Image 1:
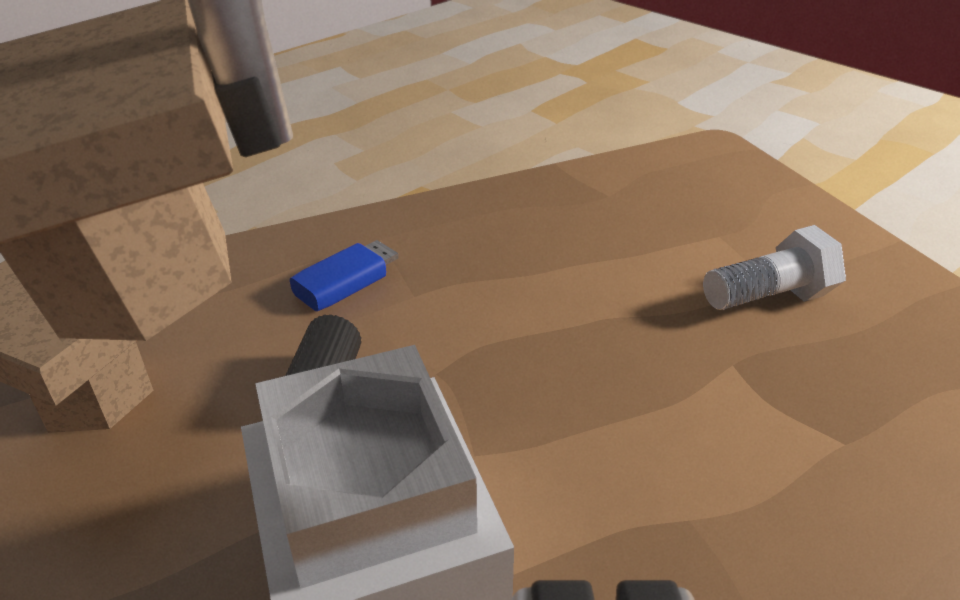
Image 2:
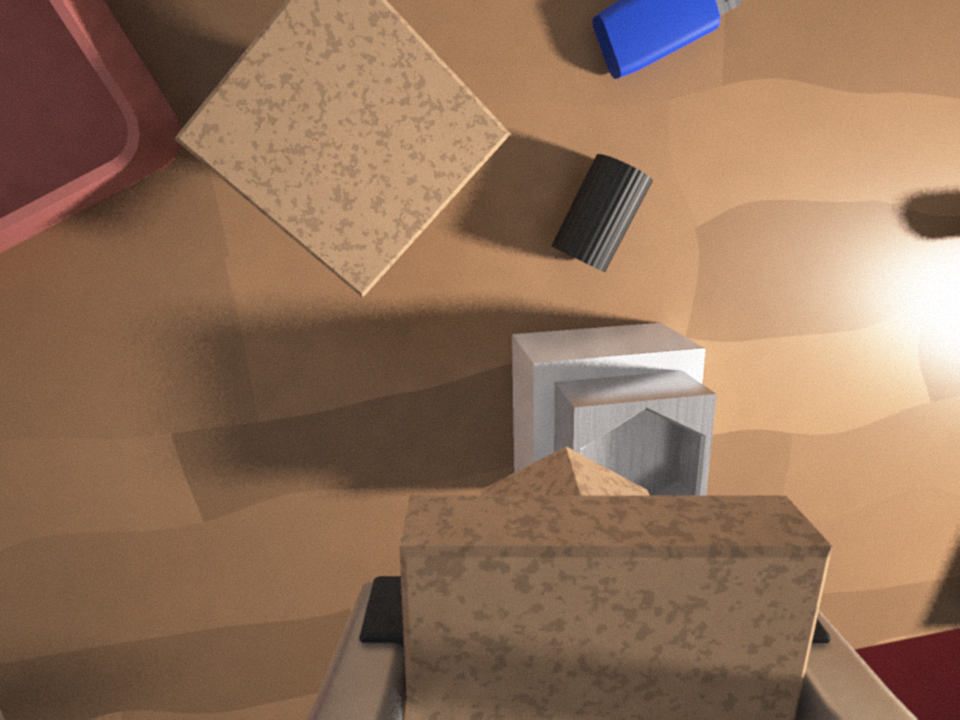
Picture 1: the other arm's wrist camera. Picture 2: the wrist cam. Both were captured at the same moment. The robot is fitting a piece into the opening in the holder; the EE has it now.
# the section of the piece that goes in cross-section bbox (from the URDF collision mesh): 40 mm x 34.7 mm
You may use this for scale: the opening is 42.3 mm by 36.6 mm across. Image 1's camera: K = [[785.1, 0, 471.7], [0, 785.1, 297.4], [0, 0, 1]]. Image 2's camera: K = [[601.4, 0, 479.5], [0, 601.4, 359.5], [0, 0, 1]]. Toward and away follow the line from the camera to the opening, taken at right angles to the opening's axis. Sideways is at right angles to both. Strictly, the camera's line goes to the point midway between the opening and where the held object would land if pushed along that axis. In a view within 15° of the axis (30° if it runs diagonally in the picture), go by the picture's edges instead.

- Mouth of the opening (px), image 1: (358, 427)
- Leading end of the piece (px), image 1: (146, 282)
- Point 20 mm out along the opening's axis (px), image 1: (349, 366)
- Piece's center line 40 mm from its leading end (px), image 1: (50, 108)
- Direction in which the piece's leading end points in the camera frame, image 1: [0.16, 0.75, 0.64]
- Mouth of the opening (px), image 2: (642, 475)
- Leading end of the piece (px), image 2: (561, 530)
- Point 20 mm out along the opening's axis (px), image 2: (672, 513)
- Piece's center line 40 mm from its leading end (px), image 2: (596, 685)
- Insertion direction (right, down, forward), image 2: [-0.15, -0.32, 0.94]
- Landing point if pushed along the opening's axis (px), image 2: (518, 441)
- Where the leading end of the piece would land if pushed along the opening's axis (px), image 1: (193, 423)

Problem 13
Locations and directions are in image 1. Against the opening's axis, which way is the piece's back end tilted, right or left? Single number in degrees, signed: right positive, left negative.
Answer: -9

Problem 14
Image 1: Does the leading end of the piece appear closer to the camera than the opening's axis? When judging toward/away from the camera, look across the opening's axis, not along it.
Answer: No

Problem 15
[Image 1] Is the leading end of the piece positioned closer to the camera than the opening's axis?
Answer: No

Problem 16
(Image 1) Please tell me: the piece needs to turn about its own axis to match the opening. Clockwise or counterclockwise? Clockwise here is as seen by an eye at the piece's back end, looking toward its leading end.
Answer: Counterclockwise

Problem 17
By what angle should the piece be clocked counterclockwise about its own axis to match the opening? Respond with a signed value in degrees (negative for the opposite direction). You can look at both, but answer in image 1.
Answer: 2

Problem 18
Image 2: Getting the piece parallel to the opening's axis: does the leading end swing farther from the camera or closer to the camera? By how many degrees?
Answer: Closer, 5°

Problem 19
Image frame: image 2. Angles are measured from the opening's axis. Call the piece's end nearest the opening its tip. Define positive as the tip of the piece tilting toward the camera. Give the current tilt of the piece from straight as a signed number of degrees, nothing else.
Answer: -5
